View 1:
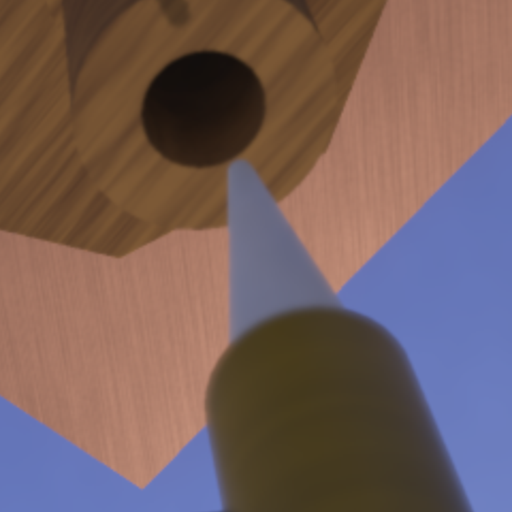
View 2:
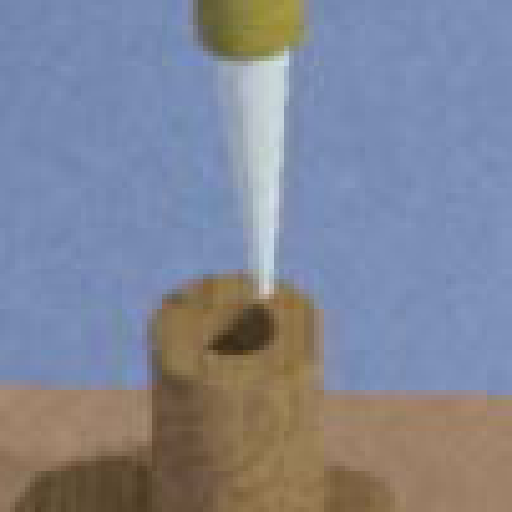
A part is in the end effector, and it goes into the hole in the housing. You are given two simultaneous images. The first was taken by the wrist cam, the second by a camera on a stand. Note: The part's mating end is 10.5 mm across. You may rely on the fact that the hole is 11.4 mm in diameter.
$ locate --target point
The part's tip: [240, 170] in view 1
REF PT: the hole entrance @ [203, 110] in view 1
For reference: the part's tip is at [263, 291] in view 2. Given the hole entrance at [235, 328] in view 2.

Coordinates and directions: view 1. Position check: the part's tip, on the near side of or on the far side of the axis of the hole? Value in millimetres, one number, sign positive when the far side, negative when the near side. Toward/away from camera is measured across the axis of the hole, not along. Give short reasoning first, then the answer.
View 1: tip at [240, 170], hole at [203, 110]
View 2: tip at [263, 291], hole at [235, 328]
Let g be the gap along the axis, d the offset away from view 1's camera, and s the offset to the right in view 1
s ≈ 1.8 mm
In view 1 it looks 6.0 mm out along the axis: 0.38 g + 0.92 d - 0.01 s = 6.0
In view 2 it looks 5.0 mm out along the axis: 0.75 g - 0.42 d + 0.51 s = 5.0
Solving: g = 7.4 mm, d = 3.5 mm
Answer: +3.5
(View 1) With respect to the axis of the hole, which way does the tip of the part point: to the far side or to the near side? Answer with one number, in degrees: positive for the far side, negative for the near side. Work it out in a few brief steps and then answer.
If it were straight, the part would be seen about 25° from end-on
It's seen about 22° from end-on
Its tail end leans 25 - 22 = 3° to the near side, so its tip points to the far side
Answer: +3
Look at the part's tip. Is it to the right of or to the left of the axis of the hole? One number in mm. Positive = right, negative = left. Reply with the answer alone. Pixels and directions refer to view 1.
+1.8
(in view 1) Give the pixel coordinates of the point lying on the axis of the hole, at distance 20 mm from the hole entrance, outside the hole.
[225, 201]
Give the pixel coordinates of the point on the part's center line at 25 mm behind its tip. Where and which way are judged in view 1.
[275, 286]
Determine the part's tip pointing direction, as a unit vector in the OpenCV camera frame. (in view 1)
[0.06, -0.52, 0.85]
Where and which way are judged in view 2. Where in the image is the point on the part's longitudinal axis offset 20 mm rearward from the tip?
[256, 175]
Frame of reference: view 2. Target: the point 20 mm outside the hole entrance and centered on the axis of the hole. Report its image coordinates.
[233, 217]
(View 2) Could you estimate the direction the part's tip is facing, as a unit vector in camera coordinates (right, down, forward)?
[-0.04, 0.82, 0.57]
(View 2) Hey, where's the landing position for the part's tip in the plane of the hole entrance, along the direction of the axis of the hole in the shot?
[263, 331]
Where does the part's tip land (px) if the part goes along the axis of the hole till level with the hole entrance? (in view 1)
[231, 138]
